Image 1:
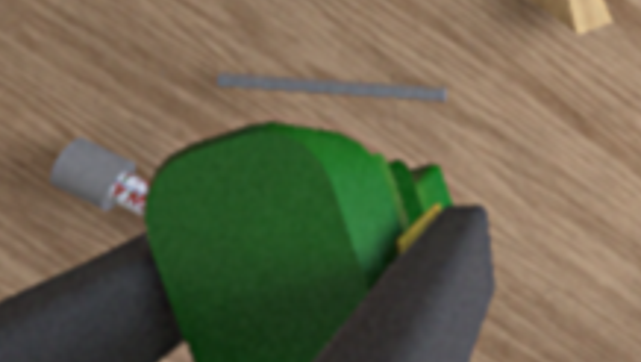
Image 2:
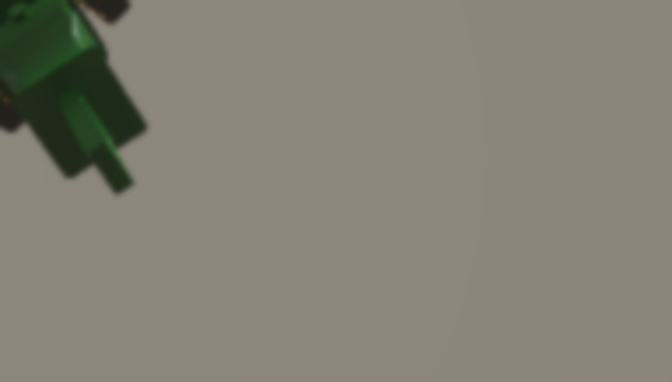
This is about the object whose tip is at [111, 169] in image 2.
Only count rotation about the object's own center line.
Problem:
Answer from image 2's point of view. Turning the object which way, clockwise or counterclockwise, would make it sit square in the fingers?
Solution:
Counterclockwise
